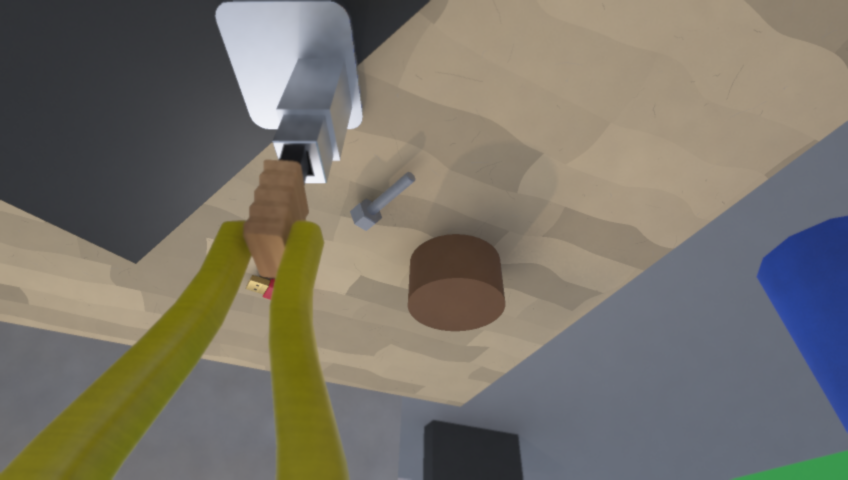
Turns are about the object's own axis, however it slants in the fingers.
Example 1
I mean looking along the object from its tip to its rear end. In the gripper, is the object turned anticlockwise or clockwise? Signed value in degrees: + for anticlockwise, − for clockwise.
7
